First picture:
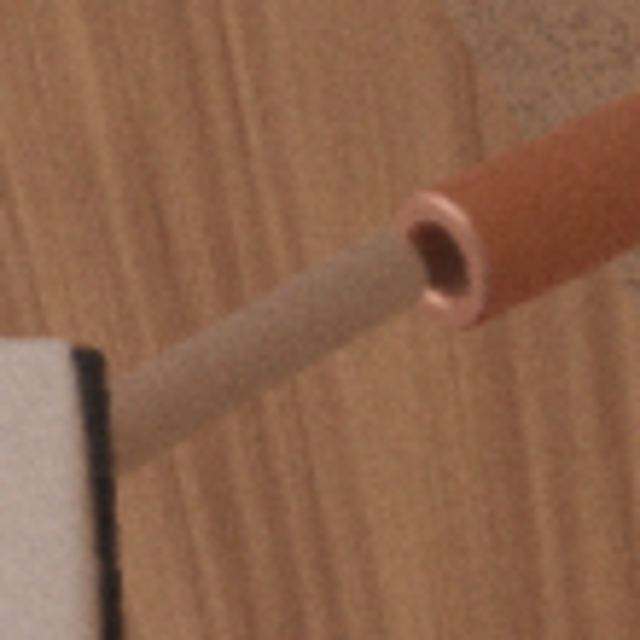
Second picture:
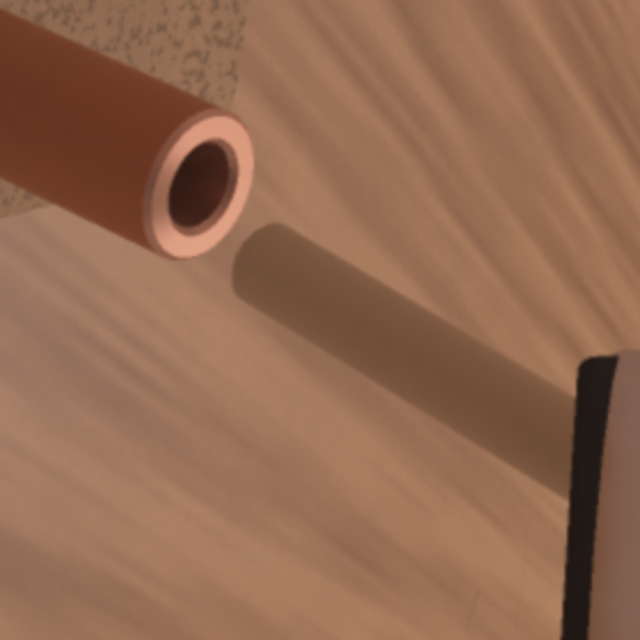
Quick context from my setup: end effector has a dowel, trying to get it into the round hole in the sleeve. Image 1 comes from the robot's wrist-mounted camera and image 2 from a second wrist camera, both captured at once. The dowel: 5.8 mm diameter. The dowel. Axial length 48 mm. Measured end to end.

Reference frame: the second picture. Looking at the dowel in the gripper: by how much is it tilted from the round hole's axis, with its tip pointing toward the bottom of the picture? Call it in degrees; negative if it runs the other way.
-4.7
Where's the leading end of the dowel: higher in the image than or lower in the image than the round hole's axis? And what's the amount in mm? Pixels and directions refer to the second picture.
lower, 2.7 mm
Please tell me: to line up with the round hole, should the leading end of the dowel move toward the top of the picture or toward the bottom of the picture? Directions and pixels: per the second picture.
up
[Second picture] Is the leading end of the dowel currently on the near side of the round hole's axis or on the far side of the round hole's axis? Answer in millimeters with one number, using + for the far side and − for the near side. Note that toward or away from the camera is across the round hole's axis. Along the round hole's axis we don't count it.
1.9
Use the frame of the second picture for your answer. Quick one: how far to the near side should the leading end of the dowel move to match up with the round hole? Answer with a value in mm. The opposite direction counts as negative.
1.9
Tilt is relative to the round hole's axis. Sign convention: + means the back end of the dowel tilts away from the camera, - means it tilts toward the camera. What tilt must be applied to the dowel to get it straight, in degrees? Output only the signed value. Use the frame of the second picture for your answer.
+2.5
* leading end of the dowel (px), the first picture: (402,264)
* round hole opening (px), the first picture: (437,264)
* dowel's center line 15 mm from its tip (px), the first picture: (244,355)
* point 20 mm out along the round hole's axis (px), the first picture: (214,371)
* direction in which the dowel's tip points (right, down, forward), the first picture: [0.79, -0.47, 0.40]
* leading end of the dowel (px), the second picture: (257,259)
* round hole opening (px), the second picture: (203,187)
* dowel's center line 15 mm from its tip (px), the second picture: (424,360)
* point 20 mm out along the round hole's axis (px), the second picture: (445,300)
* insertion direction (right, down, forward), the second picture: [-0.84, -0.42, 0.34]
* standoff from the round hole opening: 4.8 mm
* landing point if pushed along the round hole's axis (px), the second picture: (202,232)
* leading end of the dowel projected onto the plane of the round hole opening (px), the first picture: (454,239)
